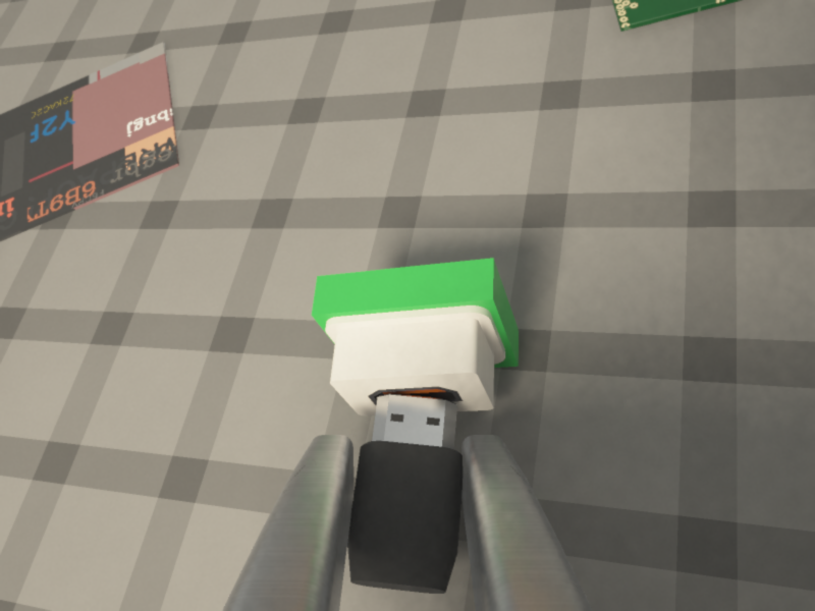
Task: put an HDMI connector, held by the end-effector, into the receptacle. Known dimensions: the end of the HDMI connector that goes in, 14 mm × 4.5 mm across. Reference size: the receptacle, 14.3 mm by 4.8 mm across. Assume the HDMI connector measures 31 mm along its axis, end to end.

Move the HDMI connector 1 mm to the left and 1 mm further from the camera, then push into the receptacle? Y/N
No. That move goes the wrong way. Tilt the HDMI connector's tail end 2° to the right and 2° nearer to the camera, pivoting on its tip. Roll it 16° anticlockwise, as seen from its tail end. Shift the HDMI connector 1 mm to the left and 1 mm nearer to the camera. Then slide it straight in.
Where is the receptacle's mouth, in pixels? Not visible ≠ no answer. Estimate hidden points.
(413, 395)
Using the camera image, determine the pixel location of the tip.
(417, 400)
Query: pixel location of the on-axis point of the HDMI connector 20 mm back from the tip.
(405, 515)
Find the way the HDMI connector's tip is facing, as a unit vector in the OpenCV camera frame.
[0.10, -0.88, 0.46]
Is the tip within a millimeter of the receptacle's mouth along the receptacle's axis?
Yes
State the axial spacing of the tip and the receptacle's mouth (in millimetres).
0
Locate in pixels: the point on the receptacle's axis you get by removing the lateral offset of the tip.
(413, 398)
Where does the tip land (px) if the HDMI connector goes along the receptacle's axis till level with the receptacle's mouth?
(417, 398)
